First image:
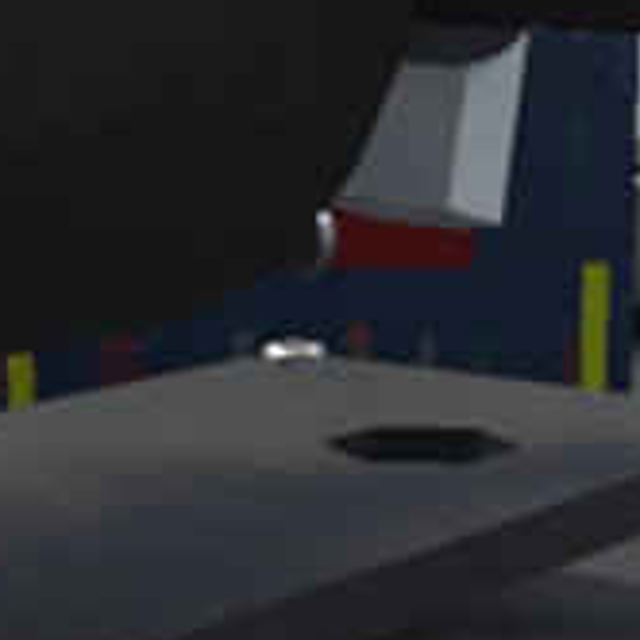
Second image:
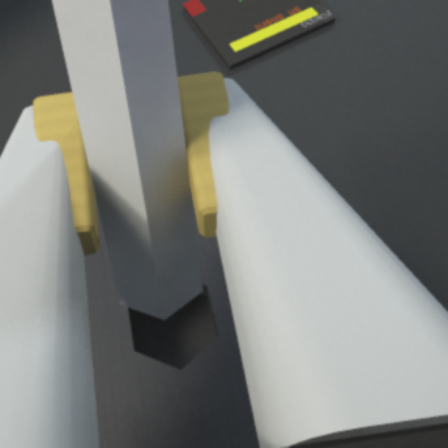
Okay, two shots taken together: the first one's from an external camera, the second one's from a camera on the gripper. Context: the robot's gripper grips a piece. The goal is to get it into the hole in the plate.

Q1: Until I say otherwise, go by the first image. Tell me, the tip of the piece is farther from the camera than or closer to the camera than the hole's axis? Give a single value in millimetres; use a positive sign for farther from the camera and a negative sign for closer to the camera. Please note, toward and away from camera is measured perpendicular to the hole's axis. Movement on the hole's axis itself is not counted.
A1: 0.7
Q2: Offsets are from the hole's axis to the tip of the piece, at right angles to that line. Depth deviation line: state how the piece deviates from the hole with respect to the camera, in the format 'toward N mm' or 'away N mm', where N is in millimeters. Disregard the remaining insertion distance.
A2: away 0.7 mm
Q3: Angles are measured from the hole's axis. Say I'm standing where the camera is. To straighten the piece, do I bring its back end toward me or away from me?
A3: Toward
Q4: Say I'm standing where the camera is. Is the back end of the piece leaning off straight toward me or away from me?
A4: Away
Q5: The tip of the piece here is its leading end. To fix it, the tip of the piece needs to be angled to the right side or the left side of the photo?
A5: It needs to be angled to the right side.
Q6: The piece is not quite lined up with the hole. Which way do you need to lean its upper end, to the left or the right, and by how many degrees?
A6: To the left, 8°
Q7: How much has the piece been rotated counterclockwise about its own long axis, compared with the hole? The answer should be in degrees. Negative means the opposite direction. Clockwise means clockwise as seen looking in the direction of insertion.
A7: -2
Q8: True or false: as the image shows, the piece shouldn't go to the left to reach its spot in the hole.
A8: True
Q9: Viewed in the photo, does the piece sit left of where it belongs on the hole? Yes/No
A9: Yes
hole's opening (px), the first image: (421, 444)
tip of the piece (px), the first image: (408, 215)
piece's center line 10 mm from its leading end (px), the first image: (427, 84)
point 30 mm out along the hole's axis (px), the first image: (424, 50)
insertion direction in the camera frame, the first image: [-0.02, 0.97, 0.23]
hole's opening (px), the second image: (171, 317)
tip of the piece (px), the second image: (158, 277)
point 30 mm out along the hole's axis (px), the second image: (163, 240)
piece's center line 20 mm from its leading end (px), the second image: (142, 183)
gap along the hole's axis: 17.6 mm
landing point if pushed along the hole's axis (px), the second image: (163, 319)
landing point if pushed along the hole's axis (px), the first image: (407, 442)
